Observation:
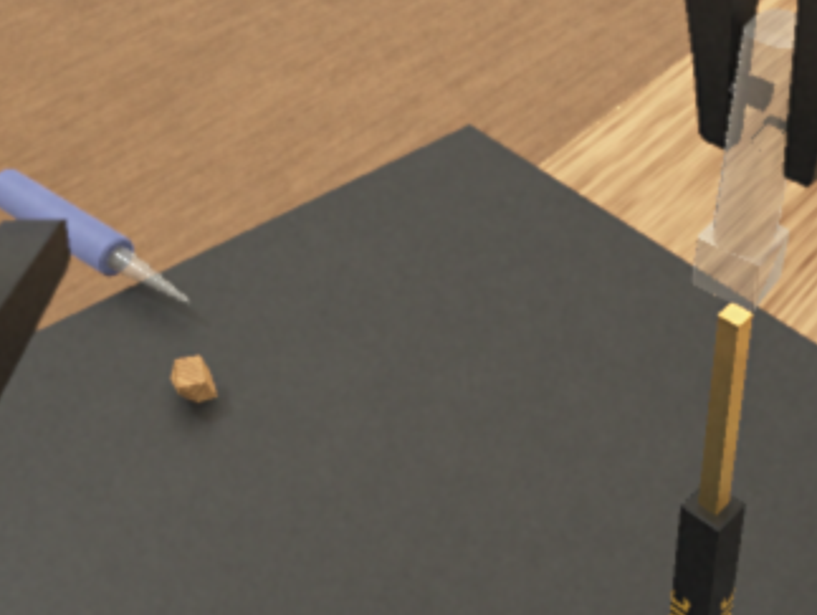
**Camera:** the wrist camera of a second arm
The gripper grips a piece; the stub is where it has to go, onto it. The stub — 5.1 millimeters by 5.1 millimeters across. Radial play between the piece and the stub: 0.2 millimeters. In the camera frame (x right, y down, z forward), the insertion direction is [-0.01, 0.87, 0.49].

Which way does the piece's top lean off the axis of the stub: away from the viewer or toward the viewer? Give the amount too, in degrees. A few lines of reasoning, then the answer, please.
Lower end at (735,280)
50 mm back along its center line: (771,76)
If it were straight, that would be at (759,72)
The difference has a component of 2.9 px toward the viewer
At about 2.7 px/mm, that's 2.9 / 2.7 = 1.1 mm
Its top leans asin(1.1 / 50) = 1° that way, so its lower end points away from the viewer
Answer: 1° toward
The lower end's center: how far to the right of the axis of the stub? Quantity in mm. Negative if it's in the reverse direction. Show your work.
Lower end at (735,280), stub at (735,314)
Gap along the axis ≈ 10.1 mm
Pushed straight on, it lands at (731,317)
Its miss has a component of 3.3 px to the left
Scale that way ≈ 4.83 px/mm
Offset = 3.3 / 4.83 = 0.7 mm
Answer: -0.7
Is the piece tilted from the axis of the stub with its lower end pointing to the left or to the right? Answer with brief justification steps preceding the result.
Lower end at (735,280)
50 mm back along its center line: (771,76)
If it were straight, that would be at (759,72)
The difference has a component of 12.4 px to the right
At about 5.45 px/mm, that's 12.4 / 5.45 = 2.3 mm
Its top leans asin(2.3 / 50) = 3° that way, so its lower end points to the left
Answer: left
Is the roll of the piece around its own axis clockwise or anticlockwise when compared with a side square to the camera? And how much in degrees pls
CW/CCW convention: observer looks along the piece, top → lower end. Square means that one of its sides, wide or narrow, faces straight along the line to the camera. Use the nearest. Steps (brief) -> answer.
Across its lower end, its midline runs from (705,265) to (767,294)
Square to the camera, that would run from (701,273) to (770,287)
So it's rolled about 21° clockwise
Answer: 21° clockwise
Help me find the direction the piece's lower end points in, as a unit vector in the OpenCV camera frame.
[-0.05, 0.85, 0.52]
